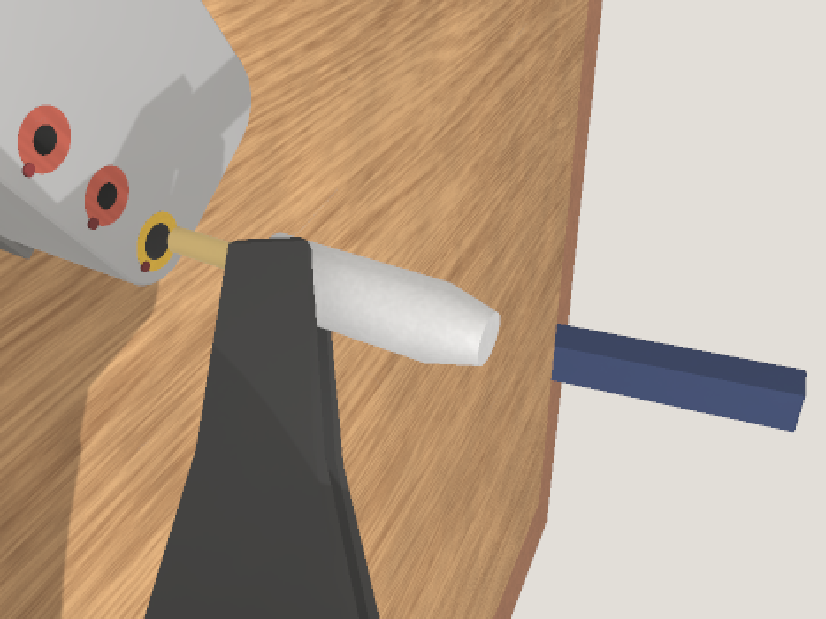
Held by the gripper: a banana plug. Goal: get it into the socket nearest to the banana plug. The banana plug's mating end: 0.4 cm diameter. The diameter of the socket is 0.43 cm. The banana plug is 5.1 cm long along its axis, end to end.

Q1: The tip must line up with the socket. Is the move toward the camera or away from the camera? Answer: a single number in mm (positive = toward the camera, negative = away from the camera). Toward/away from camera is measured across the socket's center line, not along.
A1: -0.4
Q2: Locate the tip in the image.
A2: (173, 238)
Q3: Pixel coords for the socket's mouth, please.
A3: (107, 196)
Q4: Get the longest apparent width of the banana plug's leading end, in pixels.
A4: 19 px
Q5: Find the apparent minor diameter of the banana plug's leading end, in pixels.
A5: 11 px
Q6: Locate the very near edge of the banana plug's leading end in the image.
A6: (167, 236)
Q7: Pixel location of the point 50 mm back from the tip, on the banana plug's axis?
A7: (484, 337)
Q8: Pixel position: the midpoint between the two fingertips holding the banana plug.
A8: (281, 257)
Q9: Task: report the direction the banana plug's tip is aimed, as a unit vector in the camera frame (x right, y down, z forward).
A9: [-0.86, -0.29, 0.42]
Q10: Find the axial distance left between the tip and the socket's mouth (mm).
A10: 14.8 mm
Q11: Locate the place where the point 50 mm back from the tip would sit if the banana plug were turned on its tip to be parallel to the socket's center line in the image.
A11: (484, 337)
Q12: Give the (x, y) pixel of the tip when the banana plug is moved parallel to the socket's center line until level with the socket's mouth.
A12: (99, 215)
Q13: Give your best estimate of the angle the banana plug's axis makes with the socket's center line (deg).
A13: 0.0°
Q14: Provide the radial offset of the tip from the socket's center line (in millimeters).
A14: 3.2 mm
